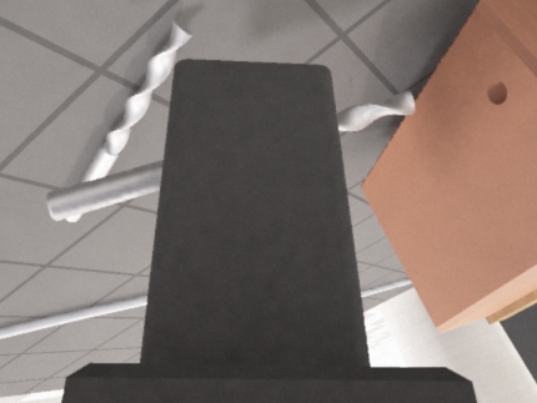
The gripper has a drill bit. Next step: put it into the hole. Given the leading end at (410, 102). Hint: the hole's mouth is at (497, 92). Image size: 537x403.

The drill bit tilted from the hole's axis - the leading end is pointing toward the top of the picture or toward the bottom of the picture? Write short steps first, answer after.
Leading end at (410, 102)
50 mm back along its center line: (106, 191)
If it were straight, that would be at (97, 156)
The difference has a component of 35.6 px toward the bottom of the picture
At about 7.38 px/mm, that's 35.6 / 7.38 = 4.8 mm
Its back end leans asin(4.8 / 50) = 6° that way, so its leading end points toward the top of the picture
Final answer: up

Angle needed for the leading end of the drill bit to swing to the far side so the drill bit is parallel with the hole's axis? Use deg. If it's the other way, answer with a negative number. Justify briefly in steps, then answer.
If it were straight, the drill bit would be seen about 53° from end-on
It's seen about 56° from end-on
Its back end leans 56 - 53 = 3° to the far side, so its leading end points to the near side
Final answer: 3

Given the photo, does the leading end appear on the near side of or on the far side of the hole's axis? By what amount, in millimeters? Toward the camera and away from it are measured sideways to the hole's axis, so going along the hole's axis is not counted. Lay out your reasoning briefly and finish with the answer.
Leading end at (410, 102), hole at (497, 92)
Gap along the axis ≈ 17.2 mm
Pushed straight in, it lands at (492, 87)
Its miss has a component of 3.9 px to the far side
Scale that way ≈ 4.66 px/mm
Offset = 3.9 / 4.66 = 0.8 mm
Final answer: far side, 0.8 mm

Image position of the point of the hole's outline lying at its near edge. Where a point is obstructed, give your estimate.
(507, 90)

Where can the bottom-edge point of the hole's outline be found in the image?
(498, 104)

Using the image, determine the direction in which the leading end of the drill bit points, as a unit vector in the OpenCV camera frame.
[0.93, -0.27, 0.25]

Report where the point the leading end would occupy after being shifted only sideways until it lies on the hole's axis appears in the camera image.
(414, 107)
